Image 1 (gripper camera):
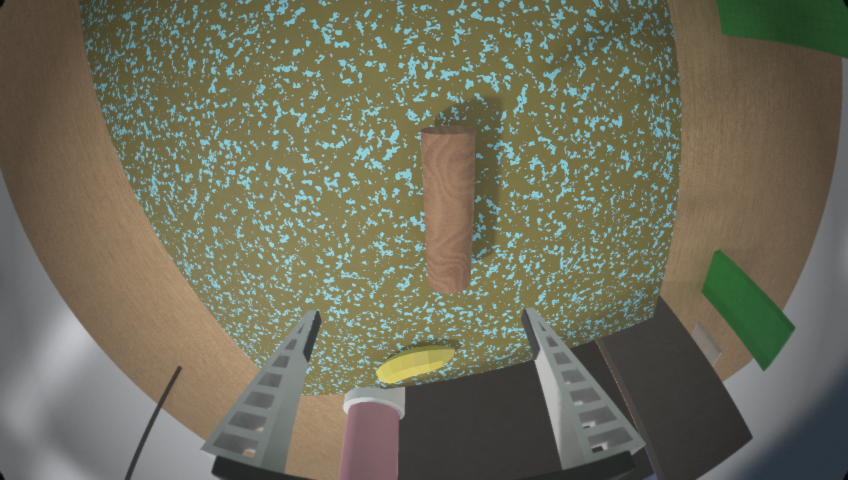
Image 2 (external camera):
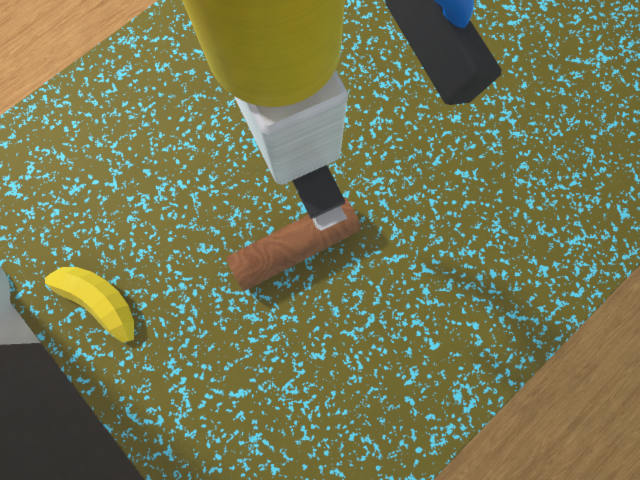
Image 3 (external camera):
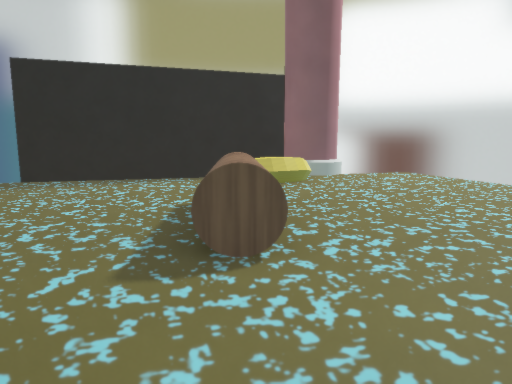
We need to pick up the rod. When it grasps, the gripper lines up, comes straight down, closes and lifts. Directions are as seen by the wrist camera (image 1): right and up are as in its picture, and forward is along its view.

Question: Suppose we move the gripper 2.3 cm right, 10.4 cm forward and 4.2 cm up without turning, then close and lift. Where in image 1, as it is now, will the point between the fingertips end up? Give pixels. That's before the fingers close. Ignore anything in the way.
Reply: [454, 221]

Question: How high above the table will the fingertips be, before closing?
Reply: 3.2 cm

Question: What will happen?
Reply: It slips out of the fingers as they lift.
